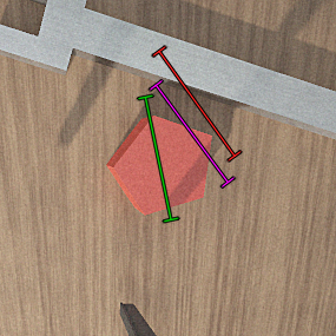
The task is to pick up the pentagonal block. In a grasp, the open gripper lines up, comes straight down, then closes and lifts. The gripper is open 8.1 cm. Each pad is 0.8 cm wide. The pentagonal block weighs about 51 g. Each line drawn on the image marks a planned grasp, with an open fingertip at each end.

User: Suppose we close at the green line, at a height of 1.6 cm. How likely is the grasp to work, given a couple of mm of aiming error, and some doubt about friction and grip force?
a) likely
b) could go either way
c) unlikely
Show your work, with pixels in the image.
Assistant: Open fingertips: (145, 97) and (171, 219)
Way in: clear.
The fingers overlap it by 0.7 cm from their tips.
Width at the pads: 5.7 cm
Once gripped, the pads press on it head-on.
Weight: about 51 g
Center of mass: (158, 166), 0.2 cm horizontally from the middle of where it's gripped
The pads can hold that.
Answer: a
